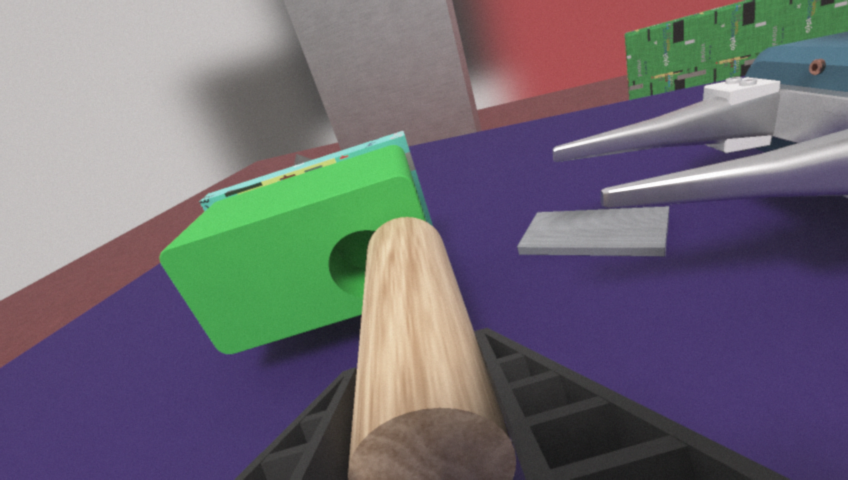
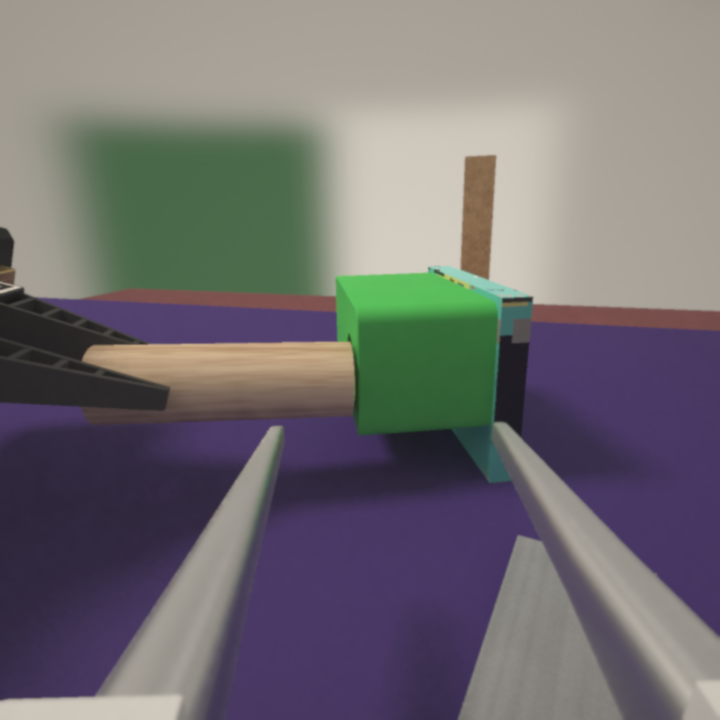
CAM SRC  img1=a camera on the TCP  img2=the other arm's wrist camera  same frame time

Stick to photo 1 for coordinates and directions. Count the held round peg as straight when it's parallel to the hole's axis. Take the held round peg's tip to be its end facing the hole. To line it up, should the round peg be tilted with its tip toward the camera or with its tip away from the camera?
Tilt it 2° with its tip toward the camera.
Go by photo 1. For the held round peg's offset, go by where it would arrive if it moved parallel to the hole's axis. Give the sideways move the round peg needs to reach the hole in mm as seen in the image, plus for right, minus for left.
-13.6 mm
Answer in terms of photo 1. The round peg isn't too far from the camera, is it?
No, it isn't.
